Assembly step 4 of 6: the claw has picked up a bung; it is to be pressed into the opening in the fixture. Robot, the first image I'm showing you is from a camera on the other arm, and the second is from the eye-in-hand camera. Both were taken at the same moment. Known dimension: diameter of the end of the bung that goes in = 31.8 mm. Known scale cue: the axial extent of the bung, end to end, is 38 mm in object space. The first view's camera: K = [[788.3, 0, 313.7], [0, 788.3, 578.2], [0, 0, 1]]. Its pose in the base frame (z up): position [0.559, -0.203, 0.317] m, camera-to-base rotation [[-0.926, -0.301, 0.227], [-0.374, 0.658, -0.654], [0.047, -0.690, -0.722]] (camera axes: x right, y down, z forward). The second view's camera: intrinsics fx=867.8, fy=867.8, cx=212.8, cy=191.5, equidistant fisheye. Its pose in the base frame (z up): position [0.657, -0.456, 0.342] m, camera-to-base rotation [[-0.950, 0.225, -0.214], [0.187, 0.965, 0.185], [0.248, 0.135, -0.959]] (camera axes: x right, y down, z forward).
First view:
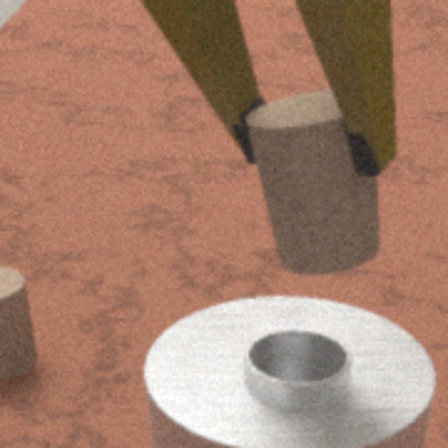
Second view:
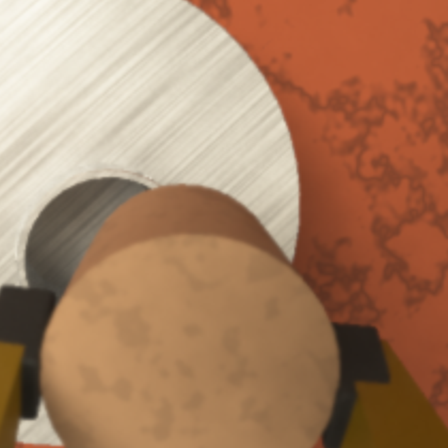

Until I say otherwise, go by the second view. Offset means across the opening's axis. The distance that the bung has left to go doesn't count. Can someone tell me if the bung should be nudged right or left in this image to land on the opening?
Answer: It should be nudged left.

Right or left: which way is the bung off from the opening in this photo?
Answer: It's off to the right.
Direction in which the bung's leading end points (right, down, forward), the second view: [-0.06, -0.20, 0.98]
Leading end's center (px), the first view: (329, 253)
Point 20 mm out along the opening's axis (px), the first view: (300, 296)
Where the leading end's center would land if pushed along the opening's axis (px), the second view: (144, 237)
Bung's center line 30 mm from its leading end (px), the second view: (188, 352)

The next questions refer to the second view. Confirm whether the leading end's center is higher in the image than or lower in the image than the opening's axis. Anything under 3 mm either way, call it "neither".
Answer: Higher

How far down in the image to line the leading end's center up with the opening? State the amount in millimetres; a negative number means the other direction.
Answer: +4
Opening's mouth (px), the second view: (108, 260)

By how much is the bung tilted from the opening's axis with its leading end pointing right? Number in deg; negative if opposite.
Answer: +11
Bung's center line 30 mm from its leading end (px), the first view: (314, 142)
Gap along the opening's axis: 34 mm
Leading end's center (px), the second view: (182, 278)

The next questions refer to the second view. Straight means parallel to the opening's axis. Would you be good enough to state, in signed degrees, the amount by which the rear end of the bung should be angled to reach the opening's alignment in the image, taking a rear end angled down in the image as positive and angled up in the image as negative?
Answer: -4°

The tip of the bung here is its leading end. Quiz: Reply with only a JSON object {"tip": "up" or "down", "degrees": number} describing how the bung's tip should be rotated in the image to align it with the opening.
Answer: {"tip": "down", "degrees": 4}
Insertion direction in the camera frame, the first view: [-0.05, 0.69, 0.72]
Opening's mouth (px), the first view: (298, 355)
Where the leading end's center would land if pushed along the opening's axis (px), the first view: (323, 356)
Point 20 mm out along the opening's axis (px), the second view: (124, 286)
